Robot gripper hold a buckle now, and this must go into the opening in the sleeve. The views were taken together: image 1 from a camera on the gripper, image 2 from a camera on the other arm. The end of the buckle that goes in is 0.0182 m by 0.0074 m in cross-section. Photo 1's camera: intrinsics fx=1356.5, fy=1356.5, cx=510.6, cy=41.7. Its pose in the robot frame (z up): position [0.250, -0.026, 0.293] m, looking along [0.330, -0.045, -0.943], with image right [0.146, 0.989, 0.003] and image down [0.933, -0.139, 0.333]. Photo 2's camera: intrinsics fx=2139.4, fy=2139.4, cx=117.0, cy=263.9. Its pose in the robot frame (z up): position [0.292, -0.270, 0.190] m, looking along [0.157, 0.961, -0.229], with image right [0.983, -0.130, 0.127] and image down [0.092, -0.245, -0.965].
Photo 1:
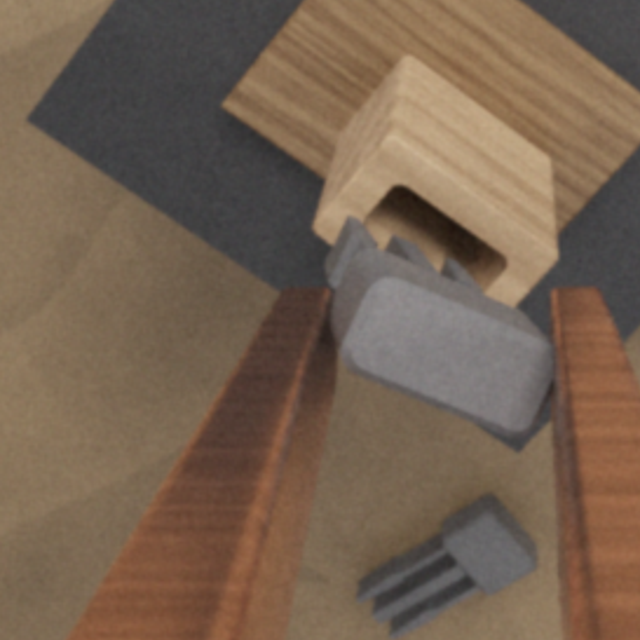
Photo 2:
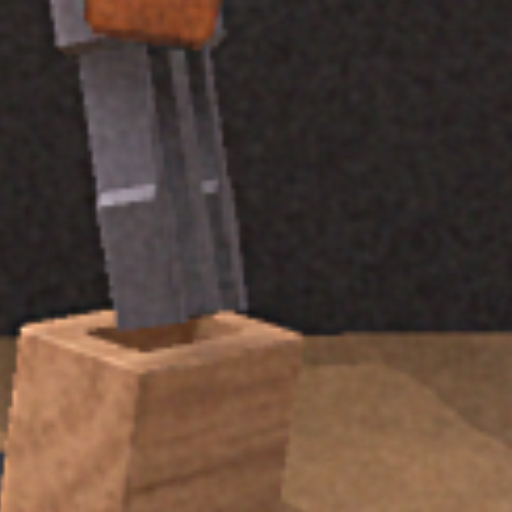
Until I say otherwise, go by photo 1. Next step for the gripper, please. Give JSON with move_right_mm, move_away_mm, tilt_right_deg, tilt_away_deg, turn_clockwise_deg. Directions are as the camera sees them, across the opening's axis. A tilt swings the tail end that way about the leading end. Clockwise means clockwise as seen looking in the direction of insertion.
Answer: {"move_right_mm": 5.5, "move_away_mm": -2.2, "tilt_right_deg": -11, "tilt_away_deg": 18, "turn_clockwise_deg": 11}

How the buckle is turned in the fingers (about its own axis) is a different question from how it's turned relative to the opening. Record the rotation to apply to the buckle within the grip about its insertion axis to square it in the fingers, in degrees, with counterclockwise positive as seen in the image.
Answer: +26°

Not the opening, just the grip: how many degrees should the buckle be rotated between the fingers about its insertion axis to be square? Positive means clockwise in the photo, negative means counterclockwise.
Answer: -26°
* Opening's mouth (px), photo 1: (435, 243)
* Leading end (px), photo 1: (391, 264)
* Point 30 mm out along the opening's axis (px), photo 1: (423, 368)
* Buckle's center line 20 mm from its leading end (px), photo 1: (415, 300)
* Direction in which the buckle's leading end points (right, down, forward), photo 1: [-0.23, -0.06, 0.97]
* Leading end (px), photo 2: (184, 319)
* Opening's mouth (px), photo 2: (166, 331)
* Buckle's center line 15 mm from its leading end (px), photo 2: (163, 179)
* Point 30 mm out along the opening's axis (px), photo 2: (204, 59)
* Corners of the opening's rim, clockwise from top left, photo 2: (78, 331), (189, 310), (251, 330), (141, 353)
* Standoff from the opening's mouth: 3.0 mm
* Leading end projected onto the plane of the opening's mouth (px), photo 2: (180, 346)
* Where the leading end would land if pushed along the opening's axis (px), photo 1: (393, 253)
